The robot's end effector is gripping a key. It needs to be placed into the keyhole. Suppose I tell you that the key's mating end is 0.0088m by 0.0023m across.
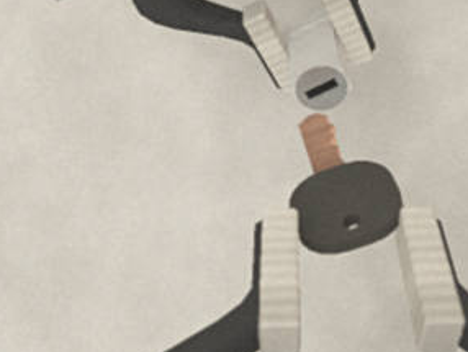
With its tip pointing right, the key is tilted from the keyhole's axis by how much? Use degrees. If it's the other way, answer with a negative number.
-8.0

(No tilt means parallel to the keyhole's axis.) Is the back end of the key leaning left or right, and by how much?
Right, 8.0°

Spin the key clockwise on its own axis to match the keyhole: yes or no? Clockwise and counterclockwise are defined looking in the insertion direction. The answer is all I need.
No

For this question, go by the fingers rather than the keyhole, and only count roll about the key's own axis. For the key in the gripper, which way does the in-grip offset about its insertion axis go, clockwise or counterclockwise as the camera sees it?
counterclockwise

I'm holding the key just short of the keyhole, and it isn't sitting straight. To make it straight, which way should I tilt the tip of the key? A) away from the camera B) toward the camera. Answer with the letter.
B

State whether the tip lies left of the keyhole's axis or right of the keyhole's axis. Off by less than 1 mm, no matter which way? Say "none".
Left

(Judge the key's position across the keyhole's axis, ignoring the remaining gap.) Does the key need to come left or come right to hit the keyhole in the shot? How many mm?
Right, 3.1 mm
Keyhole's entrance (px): (321, 88)
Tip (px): (313, 117)
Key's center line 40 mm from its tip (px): (348, 214)
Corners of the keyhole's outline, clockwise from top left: (303, 92), (334, 77), (339, 85), (309, 99)
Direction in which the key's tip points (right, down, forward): [-0.18, -0.60, 0.78]
